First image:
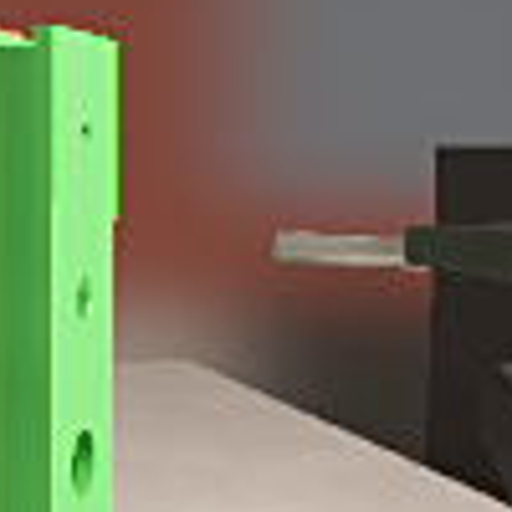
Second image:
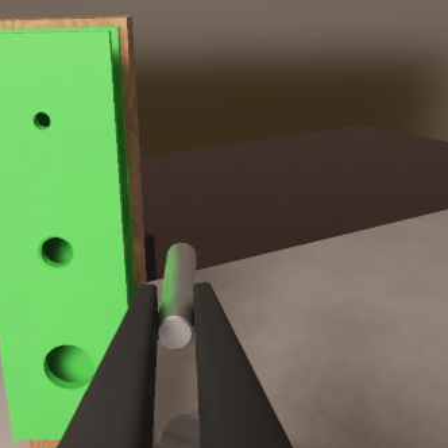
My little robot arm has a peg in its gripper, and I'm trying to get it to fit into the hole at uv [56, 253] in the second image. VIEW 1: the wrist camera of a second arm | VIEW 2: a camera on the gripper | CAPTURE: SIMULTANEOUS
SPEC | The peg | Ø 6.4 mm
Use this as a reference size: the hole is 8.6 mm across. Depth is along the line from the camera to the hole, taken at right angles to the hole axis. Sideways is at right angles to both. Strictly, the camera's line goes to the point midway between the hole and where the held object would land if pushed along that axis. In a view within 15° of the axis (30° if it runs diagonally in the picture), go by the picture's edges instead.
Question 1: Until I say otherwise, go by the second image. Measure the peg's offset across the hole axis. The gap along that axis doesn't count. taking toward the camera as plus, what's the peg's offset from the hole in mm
+22.4 mm
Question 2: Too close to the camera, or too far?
Too close.
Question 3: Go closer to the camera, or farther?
Farther.
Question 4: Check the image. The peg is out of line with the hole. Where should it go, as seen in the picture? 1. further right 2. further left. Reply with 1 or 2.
2
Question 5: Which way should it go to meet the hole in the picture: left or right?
Left
